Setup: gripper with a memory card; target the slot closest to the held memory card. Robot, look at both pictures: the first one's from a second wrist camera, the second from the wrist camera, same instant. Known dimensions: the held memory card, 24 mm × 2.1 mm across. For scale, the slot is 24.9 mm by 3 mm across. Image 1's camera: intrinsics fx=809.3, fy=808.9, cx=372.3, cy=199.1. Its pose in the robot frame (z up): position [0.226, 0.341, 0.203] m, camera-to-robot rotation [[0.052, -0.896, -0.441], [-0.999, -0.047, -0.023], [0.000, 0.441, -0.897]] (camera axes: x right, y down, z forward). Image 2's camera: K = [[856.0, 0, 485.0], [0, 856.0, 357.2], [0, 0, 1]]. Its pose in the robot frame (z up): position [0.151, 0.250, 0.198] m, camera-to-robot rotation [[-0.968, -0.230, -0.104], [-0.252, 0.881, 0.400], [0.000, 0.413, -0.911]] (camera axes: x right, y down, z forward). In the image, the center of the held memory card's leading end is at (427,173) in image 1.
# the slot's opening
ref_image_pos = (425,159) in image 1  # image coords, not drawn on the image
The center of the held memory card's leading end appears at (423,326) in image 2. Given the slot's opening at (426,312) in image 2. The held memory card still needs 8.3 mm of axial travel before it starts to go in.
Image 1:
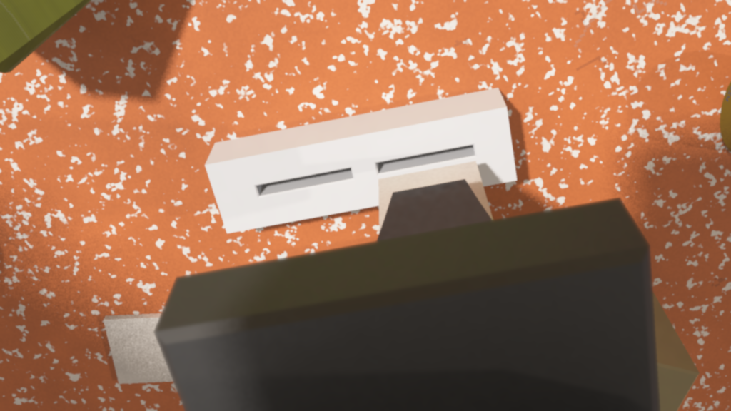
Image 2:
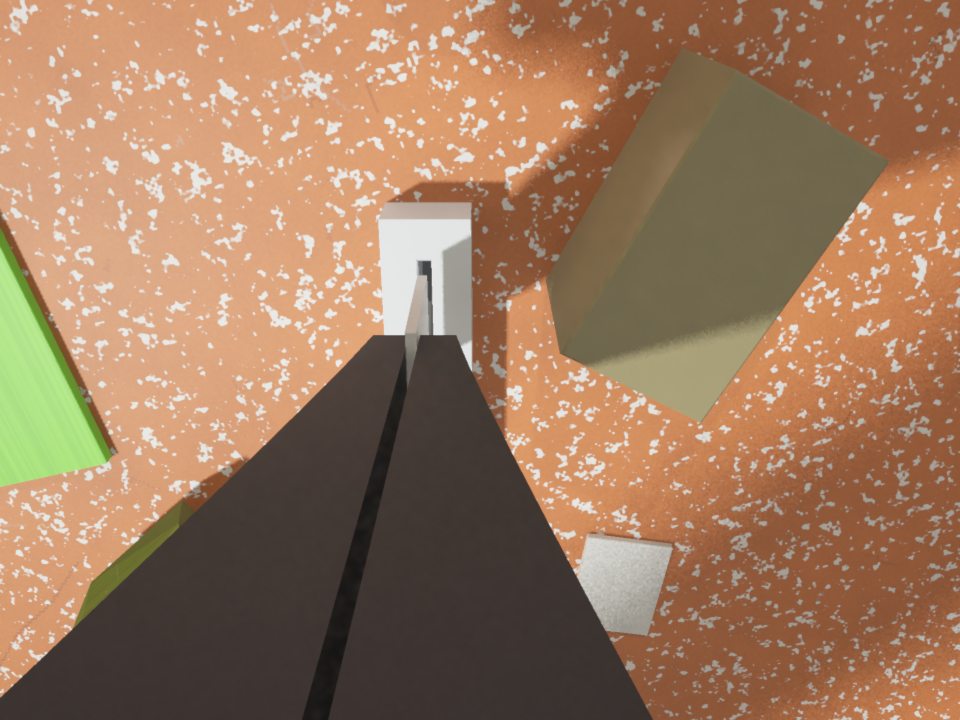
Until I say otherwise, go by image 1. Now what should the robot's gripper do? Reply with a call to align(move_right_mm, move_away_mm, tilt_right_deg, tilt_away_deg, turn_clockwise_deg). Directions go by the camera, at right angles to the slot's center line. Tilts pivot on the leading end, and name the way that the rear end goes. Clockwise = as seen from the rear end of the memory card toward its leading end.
align(0.0, 0.0, 0, 0, 0)
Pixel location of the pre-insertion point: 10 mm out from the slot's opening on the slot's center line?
(428,176)
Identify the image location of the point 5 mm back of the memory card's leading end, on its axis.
(428,182)
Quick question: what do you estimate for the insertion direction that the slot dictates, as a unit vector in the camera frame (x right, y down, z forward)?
[0.00, -0.44, 0.90]
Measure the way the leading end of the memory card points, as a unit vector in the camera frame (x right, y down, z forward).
[0.00, -0.44, 0.90]
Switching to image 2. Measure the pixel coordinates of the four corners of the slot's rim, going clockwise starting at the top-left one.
(417,260), (431,260), (434,362), (421,362)
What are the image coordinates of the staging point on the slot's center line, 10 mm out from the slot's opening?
(423,329)
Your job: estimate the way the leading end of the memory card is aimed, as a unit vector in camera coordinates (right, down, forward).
[0.00, -0.41, 0.91]
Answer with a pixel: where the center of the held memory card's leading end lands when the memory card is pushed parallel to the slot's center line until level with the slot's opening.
(426,313)
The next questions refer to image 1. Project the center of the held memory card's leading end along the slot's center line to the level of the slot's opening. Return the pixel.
(425,159)
